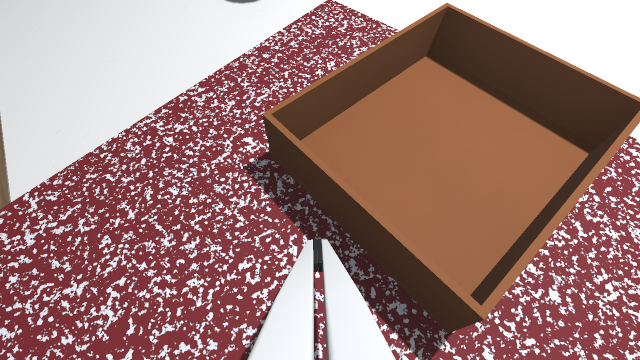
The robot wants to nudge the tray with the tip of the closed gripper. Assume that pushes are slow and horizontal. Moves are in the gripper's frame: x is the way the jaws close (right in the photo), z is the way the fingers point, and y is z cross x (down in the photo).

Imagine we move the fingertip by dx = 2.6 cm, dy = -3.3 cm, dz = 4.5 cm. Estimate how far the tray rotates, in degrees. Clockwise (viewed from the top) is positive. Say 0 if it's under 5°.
9
